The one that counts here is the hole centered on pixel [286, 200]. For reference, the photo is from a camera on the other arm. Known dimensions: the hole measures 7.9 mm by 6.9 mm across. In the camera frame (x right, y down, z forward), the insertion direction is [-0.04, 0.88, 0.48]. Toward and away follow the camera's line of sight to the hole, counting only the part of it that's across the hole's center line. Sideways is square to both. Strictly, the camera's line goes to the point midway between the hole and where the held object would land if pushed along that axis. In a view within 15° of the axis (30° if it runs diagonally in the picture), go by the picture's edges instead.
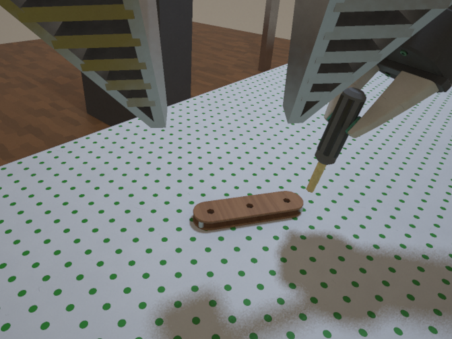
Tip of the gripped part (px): x=309, y=190
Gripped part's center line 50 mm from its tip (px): x=331, y=143
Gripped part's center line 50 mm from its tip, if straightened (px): x=321, y=140
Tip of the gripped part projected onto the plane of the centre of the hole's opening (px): x=302, y=219
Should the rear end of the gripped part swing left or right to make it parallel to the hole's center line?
Left
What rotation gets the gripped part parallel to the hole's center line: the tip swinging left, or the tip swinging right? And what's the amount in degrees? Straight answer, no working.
Right, 9 deg
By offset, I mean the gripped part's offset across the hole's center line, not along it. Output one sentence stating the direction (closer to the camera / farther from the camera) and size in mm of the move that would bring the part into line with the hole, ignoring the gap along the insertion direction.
Move it 23.0 mm farther from the camera.
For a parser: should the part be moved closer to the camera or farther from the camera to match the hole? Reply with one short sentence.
It should be moved farther from the camera.
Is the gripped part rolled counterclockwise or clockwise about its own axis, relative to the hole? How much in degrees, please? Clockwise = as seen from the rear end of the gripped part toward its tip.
Unclear from this view: somewhere between 28 deg clockwise and 26 deg counterclockwise. A closer look or another angle would help.
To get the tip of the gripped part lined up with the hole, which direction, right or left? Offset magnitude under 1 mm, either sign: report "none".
Left
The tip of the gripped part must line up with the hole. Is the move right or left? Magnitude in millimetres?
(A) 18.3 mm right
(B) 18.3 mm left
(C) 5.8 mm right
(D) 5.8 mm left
B
